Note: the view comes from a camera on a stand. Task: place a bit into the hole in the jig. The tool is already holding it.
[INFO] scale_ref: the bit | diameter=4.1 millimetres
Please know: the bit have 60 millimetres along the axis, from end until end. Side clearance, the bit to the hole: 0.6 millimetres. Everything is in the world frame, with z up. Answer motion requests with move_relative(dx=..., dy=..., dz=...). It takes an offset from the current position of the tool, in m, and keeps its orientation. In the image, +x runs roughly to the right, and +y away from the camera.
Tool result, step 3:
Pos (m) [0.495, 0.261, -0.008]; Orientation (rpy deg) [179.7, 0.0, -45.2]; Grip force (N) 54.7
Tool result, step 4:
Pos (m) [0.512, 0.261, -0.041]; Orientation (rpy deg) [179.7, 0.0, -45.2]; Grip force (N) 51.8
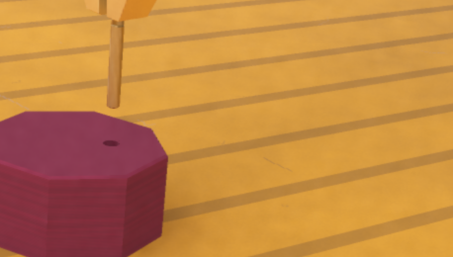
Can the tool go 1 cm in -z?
move_relative(dx=0.000, dy=0.000, dz=-0.010)

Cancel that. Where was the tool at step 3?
[0.495, 0.261, -0.008]

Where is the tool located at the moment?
[0.512, 0.261, -0.041]
